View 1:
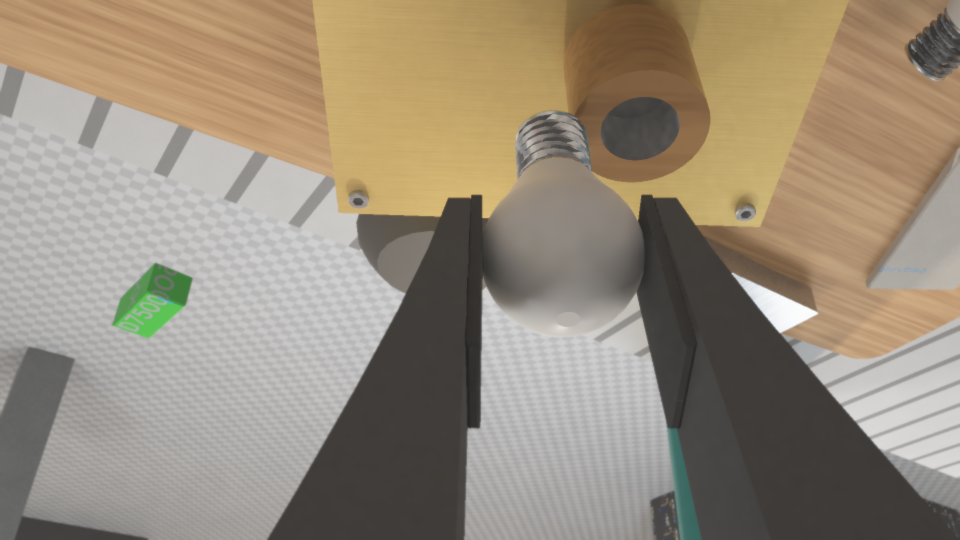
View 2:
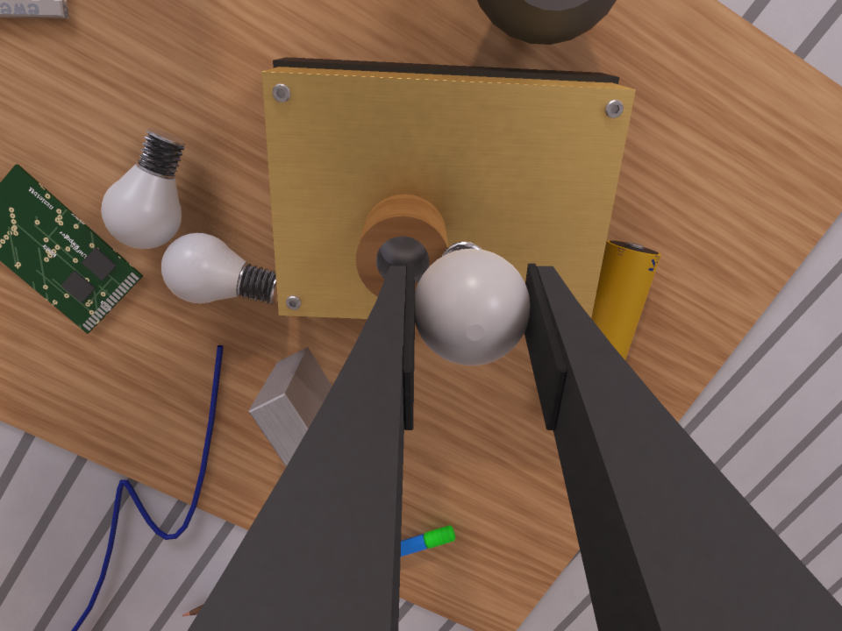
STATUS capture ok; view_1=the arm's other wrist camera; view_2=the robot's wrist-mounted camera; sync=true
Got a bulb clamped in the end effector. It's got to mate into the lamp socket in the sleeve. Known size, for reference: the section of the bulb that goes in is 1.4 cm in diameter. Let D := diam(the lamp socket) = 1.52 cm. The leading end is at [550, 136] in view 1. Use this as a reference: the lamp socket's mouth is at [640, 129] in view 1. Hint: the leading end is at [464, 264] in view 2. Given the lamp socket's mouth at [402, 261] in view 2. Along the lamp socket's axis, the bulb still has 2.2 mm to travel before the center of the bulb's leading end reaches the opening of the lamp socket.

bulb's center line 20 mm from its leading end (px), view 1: [557, 210]
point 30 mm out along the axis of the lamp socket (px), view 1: [662, 238]
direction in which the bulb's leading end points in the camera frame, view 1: [-0.01, -0.75, 0.66]
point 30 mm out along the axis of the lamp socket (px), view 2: [399, 306]
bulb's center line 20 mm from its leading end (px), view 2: [468, 290]
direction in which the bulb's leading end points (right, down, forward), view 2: [0.01, -0.41, 0.91]
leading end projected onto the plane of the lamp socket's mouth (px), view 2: [463, 261]
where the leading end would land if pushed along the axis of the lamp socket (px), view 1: [550, 129]
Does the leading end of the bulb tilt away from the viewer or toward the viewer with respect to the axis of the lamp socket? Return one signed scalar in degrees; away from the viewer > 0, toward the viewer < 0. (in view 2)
+2.0
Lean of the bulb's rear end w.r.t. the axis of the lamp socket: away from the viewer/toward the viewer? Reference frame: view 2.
toward
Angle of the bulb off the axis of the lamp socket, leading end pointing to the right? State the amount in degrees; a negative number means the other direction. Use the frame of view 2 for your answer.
+0.6
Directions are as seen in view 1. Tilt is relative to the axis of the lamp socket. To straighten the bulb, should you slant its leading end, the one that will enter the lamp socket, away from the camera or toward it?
away
